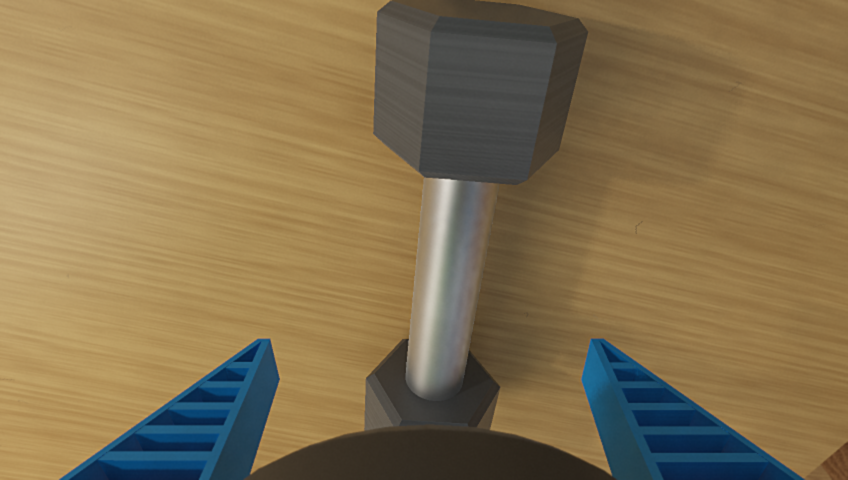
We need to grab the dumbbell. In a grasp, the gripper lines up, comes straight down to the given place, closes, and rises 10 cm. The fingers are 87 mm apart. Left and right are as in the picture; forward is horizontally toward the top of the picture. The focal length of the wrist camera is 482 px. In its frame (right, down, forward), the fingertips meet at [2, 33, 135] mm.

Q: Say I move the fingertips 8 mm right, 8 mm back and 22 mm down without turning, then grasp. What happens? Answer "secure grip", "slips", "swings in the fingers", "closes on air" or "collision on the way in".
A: closes on air

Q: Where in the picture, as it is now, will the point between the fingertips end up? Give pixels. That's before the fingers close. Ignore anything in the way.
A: [454, 327]
